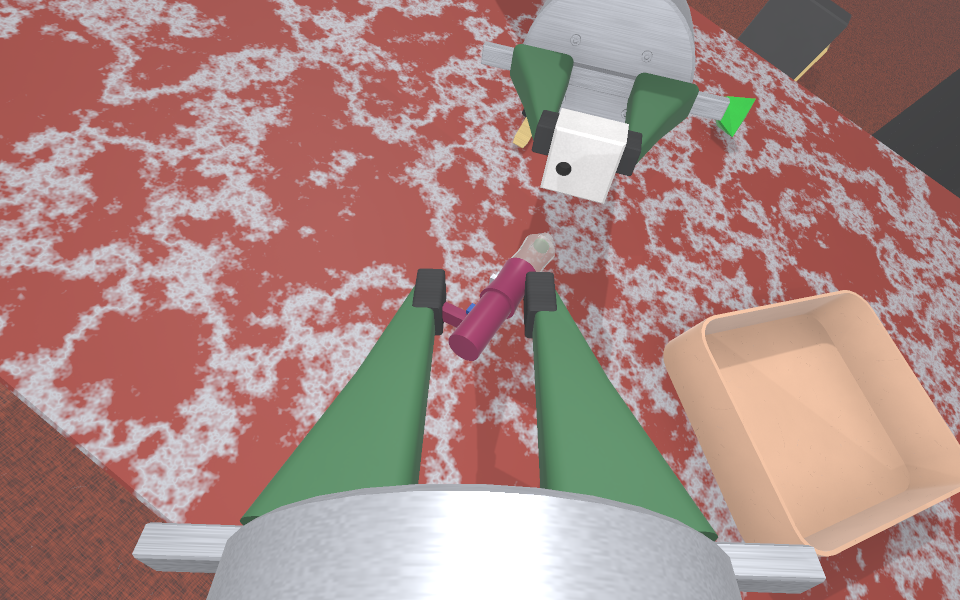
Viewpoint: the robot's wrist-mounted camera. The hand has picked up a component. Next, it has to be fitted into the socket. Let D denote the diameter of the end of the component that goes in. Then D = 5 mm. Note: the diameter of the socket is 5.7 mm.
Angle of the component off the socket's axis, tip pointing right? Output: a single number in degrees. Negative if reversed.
14
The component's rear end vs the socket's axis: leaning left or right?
Left
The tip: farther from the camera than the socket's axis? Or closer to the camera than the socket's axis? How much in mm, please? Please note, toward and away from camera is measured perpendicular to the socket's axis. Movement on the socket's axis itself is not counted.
Closer, 3.4 mm
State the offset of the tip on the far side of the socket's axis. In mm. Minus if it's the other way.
-3.4
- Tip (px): (546, 239)
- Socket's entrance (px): (563, 168)
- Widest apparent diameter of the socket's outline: 15 px
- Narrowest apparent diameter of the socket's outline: 13 px
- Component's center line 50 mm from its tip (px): (465, 345)
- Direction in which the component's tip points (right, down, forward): [0.49, -0.61, 0.62]
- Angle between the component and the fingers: 28 deg
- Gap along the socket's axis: 47.9 mm
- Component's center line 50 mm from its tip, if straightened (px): (512, 363)
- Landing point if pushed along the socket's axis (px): (567, 161)
